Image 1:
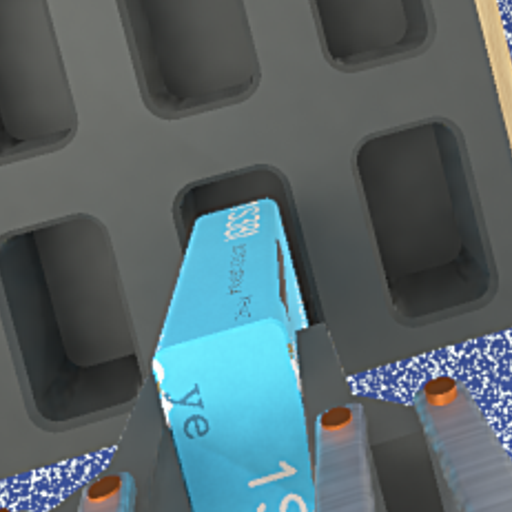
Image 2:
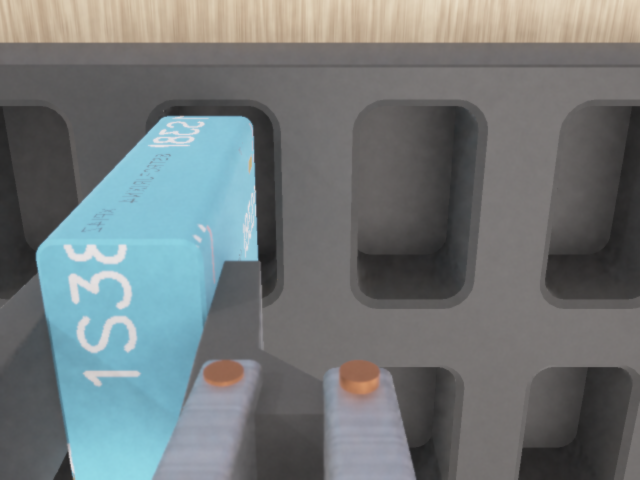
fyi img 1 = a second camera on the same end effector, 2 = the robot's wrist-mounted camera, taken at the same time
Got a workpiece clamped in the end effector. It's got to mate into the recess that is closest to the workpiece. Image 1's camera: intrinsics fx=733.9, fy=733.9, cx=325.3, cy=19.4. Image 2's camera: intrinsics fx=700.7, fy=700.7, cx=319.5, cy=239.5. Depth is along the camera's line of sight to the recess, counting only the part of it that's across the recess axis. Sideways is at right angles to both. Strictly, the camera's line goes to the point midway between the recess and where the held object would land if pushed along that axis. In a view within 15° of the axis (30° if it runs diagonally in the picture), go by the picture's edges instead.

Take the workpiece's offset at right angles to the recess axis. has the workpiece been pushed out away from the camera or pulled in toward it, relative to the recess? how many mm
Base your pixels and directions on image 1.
pushed out away from the camera, 2 mm
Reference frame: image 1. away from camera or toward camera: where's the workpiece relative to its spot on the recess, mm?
away from camera, 2 mm
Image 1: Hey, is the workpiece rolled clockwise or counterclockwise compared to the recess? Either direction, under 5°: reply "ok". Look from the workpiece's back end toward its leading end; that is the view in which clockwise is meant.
ok
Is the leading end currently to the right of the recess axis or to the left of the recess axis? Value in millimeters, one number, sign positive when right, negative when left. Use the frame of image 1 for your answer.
1
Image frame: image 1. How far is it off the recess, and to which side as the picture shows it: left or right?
1 mm to the right
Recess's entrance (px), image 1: (250, 271)
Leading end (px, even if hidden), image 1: (255, 289)
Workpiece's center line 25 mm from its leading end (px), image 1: (254, 330)
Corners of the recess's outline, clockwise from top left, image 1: (174, 193), (278, 165), (325, 347), (222, 377)
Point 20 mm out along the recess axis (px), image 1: (249, 300)
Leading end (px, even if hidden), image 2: (210, 208)
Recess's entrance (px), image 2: (217, 210)
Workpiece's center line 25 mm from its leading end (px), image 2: (193, 248)
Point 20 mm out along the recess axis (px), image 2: (205, 240)
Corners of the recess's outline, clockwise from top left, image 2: (151, 107), (272, 107), (277, 302), (168, 302)
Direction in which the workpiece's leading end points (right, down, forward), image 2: [0.00, -0.38, 0.93]
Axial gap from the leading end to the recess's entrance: 6 mm
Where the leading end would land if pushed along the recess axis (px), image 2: (214, 200)
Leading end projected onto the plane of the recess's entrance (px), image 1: (255, 280)
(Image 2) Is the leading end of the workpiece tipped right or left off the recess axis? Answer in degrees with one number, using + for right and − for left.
0
